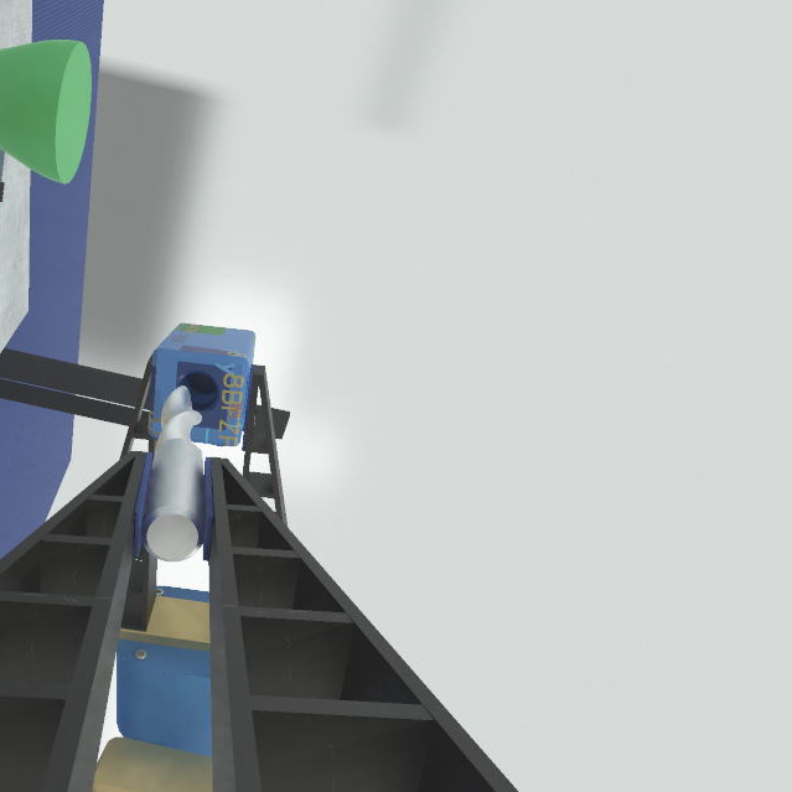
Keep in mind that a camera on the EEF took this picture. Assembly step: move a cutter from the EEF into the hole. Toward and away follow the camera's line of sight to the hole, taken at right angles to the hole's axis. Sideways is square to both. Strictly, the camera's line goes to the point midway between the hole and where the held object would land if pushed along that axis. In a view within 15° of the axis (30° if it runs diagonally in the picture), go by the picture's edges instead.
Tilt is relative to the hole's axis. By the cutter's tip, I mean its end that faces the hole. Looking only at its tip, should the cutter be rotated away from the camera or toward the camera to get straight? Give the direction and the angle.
Toward the camera, 4°

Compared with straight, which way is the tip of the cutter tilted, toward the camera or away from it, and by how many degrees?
Away from the camera, 4°
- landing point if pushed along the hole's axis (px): (186, 396)

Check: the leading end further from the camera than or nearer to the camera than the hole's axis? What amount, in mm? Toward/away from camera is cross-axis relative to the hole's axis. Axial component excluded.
3 mm further
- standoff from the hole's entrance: 9 mm
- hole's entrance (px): (196, 392)
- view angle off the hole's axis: 17°
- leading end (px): (182, 403)
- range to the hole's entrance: 21.3 cm

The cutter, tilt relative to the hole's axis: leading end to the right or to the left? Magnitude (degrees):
7° left
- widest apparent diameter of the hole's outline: 40 px
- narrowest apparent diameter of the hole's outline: 38 px
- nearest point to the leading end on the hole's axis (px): (192, 400)
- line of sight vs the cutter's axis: 16°
